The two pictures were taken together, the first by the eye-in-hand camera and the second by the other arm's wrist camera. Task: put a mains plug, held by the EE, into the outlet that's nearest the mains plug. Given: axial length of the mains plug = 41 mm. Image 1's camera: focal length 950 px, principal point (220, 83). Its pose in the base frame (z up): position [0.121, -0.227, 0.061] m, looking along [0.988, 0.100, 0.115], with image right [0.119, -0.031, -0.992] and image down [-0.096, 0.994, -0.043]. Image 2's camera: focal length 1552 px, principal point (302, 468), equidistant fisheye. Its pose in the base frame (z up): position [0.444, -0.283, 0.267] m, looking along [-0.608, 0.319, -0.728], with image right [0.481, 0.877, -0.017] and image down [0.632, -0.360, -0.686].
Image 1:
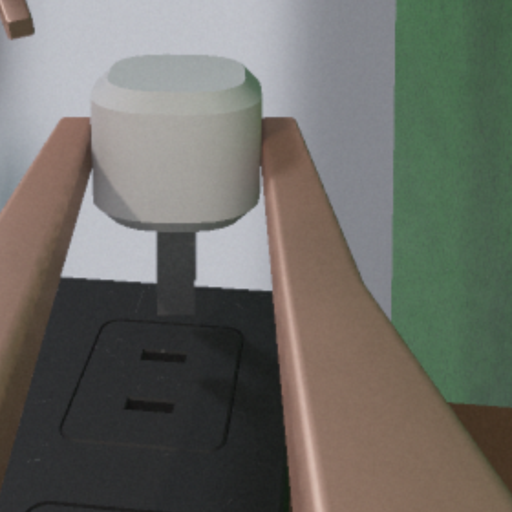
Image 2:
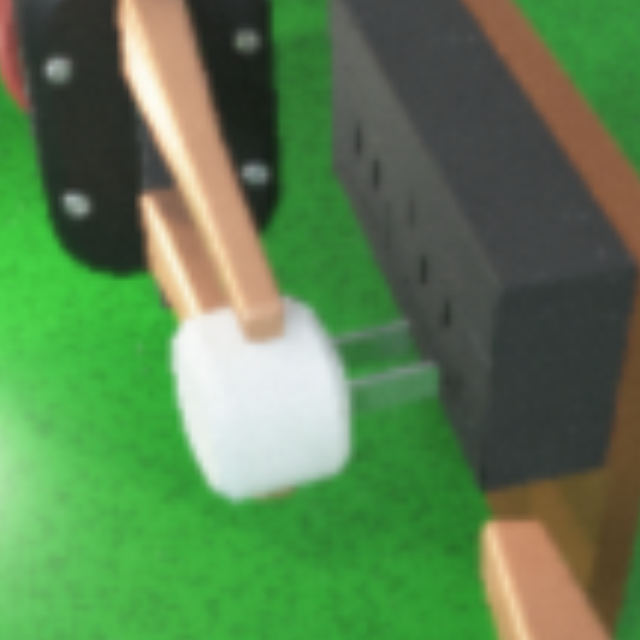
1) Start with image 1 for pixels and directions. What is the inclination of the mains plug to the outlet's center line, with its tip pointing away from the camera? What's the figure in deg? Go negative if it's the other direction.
-5
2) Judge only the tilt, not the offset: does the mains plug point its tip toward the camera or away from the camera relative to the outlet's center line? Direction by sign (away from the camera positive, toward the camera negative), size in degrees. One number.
-5
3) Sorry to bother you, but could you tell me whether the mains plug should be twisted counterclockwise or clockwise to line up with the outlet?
Clockwise
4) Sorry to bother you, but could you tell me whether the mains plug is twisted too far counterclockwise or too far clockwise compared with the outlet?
Counterclockwise
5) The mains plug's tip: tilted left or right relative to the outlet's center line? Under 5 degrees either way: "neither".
neither
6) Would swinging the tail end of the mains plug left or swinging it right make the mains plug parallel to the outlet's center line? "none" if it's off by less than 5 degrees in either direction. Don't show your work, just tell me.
none
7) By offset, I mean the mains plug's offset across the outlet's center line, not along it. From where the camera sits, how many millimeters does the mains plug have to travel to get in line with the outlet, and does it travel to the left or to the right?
3.6 mm, to the left
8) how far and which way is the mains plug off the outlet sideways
3.6 mm right
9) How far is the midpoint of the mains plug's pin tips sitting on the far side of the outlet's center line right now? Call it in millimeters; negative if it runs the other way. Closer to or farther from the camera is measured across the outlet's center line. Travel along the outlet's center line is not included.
13.7
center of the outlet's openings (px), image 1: (158, 379)
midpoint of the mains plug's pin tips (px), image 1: (177, 297)
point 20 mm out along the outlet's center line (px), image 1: (155, 273)
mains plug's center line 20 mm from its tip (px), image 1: (177, 190)
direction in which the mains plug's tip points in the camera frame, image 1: [-0.01, 0.96, 0.26]
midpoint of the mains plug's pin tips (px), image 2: (423, 356)
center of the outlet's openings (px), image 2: (435, 294)
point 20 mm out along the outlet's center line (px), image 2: (327, 313)
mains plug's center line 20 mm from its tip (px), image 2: (313, 384)
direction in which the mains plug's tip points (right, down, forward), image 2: [0.94, -0.25, 0.21]
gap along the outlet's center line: 6.7 mm
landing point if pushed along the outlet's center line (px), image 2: (459, 350)
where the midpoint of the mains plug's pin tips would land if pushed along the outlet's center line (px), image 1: (178, 329)
